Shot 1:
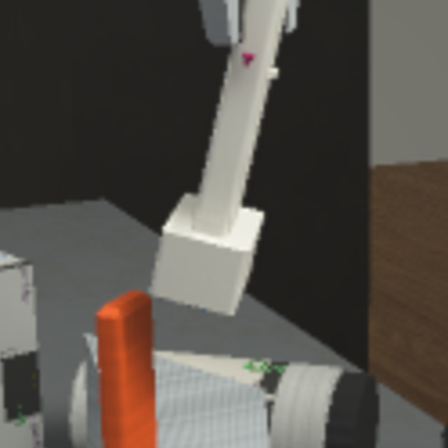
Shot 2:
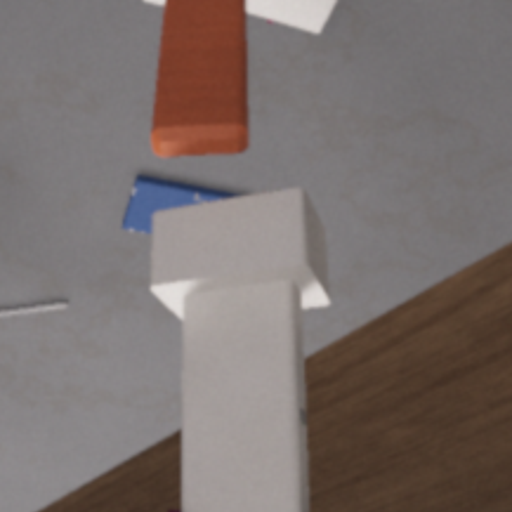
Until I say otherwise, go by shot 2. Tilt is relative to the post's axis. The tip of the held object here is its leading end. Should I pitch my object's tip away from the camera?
Yes.
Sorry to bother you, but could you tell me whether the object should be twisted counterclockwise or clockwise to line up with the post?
Clockwise
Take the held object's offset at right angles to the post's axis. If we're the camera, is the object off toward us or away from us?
away from us
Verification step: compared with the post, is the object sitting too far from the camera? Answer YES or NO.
YES
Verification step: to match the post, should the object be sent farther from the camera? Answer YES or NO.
NO
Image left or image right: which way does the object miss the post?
Image right
